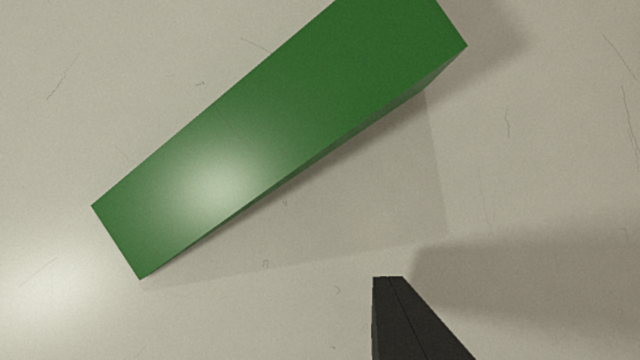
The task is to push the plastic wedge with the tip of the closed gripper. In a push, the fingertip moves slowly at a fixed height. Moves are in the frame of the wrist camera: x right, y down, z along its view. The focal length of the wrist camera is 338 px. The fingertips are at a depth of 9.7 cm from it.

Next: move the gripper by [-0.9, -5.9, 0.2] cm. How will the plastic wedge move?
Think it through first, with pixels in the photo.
The push goes from [385, 300] to [353, 97].
In the photo, it goes mostly up.
The center of mass is at [298, 112].
The push's line passes right of the center of mass.
Pushing up, right of the center of mass, turns it counterclockwise.
Answer: It slides, and turns counterclockwise by about 15° (seen from above).
